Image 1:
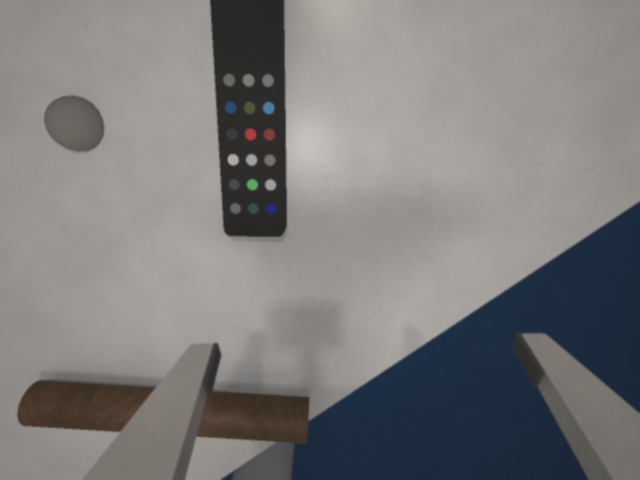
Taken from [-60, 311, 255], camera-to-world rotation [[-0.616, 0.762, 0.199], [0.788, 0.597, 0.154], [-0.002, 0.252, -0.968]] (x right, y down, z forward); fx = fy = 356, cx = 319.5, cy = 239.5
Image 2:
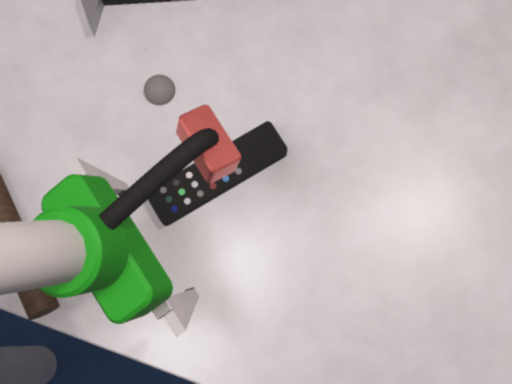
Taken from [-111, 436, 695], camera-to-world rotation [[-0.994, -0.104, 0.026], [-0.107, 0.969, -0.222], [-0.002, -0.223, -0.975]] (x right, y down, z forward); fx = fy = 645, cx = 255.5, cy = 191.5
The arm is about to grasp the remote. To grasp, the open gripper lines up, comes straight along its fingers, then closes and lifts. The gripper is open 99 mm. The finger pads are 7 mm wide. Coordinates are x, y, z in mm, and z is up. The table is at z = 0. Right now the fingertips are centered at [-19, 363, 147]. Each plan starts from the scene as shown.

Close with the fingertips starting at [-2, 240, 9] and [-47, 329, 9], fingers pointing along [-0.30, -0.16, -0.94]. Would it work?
Yes.

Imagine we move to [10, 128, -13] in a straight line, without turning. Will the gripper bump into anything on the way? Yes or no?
Yes

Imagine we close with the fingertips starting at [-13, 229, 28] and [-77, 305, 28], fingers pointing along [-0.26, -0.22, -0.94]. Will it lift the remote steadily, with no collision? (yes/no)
no

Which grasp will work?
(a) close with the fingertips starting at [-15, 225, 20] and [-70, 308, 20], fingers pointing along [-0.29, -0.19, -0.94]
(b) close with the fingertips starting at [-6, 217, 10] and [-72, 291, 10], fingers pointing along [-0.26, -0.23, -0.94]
(b)

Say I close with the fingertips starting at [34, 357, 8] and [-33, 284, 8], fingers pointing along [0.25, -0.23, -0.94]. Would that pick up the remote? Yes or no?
No

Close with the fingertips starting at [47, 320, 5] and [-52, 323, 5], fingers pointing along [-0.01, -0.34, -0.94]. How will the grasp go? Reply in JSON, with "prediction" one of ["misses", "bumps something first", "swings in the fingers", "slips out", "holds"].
{"prediction": "slips out"}

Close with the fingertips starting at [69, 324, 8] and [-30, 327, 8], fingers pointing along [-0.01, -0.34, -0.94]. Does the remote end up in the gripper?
No.

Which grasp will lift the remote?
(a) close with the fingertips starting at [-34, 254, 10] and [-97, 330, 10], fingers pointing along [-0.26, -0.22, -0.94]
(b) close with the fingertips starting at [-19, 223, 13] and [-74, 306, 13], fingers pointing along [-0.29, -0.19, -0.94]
(b)

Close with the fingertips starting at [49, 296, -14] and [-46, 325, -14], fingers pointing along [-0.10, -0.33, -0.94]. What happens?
A finger hits the table on the way in.
